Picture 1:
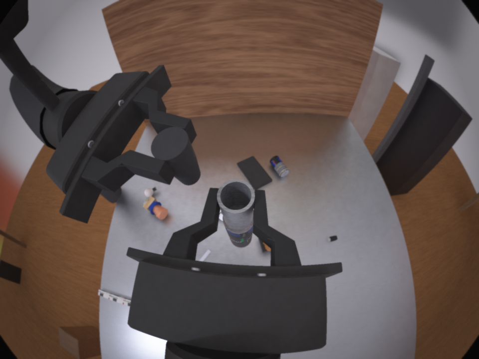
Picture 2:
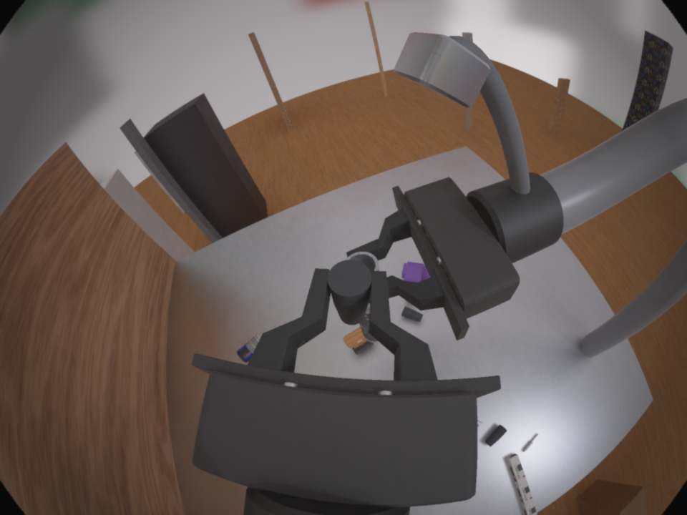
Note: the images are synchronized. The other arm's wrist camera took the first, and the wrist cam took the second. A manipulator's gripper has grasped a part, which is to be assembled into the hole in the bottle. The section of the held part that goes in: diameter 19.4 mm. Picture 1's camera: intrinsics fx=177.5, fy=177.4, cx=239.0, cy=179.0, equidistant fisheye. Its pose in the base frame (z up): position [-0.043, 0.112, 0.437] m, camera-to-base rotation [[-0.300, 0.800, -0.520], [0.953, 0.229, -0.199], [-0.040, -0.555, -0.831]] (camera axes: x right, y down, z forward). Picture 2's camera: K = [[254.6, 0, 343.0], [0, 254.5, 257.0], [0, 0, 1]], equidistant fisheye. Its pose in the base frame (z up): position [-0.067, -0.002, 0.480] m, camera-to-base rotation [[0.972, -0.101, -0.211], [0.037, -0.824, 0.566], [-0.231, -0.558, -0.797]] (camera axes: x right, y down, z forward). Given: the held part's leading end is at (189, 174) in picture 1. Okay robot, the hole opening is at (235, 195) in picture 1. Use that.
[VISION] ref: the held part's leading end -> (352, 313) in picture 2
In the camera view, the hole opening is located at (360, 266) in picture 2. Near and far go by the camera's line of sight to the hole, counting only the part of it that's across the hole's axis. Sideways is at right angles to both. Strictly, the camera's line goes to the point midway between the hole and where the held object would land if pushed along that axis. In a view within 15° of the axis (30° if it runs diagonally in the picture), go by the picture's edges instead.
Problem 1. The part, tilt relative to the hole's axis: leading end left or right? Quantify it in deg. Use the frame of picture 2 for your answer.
7° left
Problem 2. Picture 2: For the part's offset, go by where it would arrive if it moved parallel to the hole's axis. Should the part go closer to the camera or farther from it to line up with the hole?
Farther
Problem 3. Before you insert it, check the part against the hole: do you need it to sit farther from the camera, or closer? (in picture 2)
Farther
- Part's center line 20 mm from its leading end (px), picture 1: (180, 160)
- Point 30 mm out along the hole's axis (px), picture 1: (232, 168)
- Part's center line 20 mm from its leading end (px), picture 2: (351, 297)
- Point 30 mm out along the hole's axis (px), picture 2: (354, 236)
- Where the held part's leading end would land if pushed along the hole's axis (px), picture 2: (352, 314)
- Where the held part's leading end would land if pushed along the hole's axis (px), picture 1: (190, 176)
